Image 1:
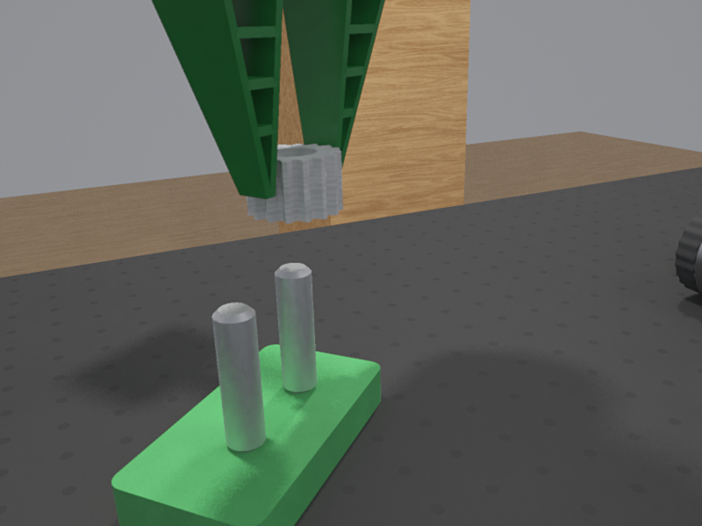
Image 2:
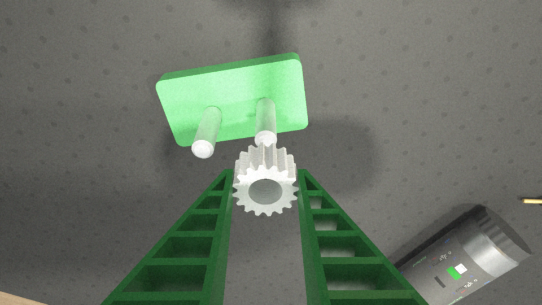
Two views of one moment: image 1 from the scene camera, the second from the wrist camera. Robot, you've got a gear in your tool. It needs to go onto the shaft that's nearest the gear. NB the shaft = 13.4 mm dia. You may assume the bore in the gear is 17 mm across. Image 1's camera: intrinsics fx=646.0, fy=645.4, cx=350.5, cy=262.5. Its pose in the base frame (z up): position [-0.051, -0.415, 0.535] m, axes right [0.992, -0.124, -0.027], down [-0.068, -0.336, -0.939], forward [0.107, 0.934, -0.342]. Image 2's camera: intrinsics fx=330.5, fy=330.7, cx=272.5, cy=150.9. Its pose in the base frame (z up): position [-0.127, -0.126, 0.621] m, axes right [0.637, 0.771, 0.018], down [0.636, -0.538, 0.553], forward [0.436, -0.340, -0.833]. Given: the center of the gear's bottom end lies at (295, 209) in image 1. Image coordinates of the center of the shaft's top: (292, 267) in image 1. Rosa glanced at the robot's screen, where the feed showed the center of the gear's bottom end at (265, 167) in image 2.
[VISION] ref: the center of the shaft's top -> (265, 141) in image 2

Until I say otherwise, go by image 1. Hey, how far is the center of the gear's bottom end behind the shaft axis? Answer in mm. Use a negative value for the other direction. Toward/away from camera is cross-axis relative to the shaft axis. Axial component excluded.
-2
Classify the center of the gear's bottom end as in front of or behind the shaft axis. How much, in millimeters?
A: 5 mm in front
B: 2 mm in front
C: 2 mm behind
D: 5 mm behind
B
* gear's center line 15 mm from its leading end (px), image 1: (293, 167)
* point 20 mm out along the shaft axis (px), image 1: (289, 214)
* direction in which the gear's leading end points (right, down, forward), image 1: [0.03, 0.94, 0.34]
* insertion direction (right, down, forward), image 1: [0.03, 0.94, 0.34]
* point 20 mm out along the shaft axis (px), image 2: (265, 161)
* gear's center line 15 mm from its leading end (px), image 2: (265, 185)
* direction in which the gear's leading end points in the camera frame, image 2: [-0.02, -0.55, 0.83]
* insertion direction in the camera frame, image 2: [-0.02, -0.55, 0.83]
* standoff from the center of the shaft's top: 22 mm
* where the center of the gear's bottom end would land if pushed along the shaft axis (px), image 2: (265, 146)
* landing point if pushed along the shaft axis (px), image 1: (299, 268)
